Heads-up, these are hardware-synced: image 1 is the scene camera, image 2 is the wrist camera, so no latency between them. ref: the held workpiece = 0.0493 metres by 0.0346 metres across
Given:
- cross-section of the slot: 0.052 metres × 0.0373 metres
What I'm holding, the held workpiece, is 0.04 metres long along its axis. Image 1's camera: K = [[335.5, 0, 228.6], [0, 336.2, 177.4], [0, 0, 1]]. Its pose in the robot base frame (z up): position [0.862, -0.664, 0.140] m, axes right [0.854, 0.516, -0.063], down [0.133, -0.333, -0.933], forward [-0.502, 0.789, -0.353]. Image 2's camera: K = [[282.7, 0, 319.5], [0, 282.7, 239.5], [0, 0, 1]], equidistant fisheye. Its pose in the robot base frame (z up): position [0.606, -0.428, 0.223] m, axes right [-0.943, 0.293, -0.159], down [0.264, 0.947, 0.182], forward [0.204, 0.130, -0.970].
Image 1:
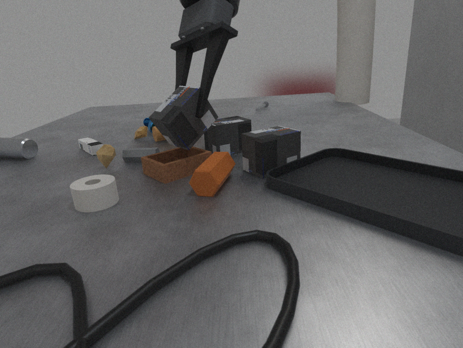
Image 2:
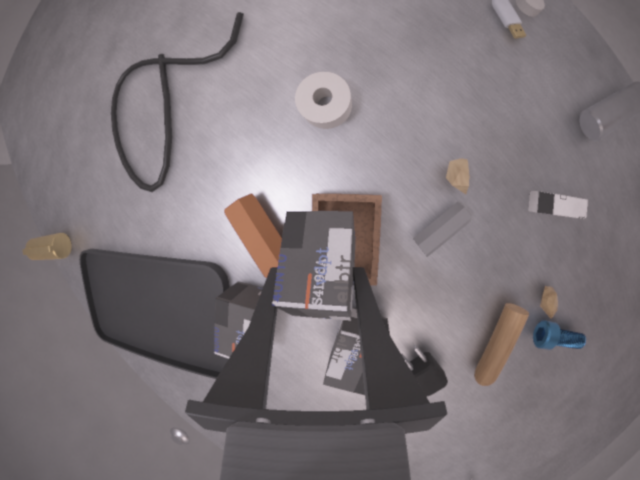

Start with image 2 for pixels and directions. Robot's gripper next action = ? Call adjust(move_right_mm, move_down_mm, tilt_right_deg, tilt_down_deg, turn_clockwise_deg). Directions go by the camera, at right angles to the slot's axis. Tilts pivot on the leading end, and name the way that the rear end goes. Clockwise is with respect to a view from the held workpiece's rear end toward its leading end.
adjust(10.2, -19.1, 1, 33, 1)
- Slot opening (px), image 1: (176, 154)
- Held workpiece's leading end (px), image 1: (194, 131)
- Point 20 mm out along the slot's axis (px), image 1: (174, 136)
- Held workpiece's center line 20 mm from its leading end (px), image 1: (184, 117)
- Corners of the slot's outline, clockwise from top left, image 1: (146, 157), (186, 146), (205, 151), (164, 163)
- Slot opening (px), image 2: (345, 240)
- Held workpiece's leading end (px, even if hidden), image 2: (325, 278)
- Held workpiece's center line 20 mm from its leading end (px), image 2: (320, 268)
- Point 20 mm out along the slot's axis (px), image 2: (342, 246)
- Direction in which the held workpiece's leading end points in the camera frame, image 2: [0.15, 0.38, 0.91]
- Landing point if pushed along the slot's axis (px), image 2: (329, 267)
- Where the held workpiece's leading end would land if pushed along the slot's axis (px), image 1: (196, 151)
